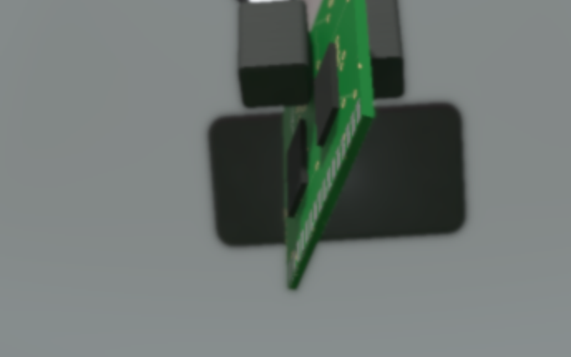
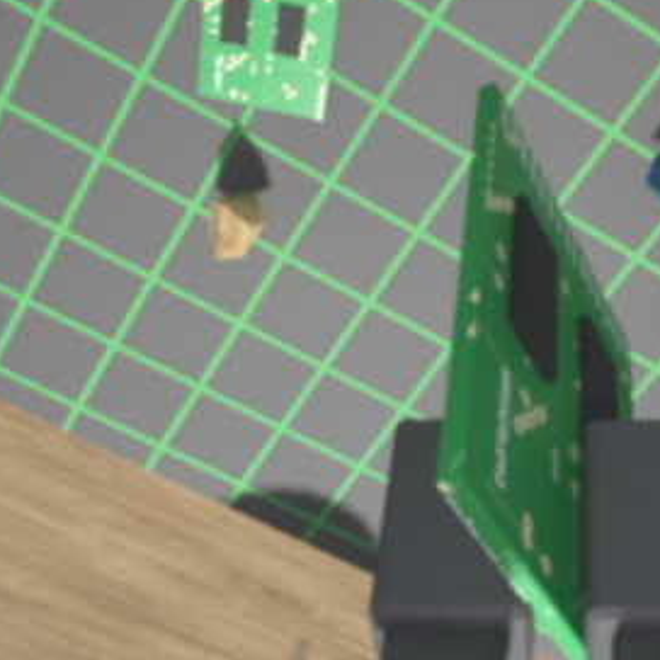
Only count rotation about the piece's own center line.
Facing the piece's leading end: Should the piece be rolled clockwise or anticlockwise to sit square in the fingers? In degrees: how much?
anticlockwise, 22 degrees
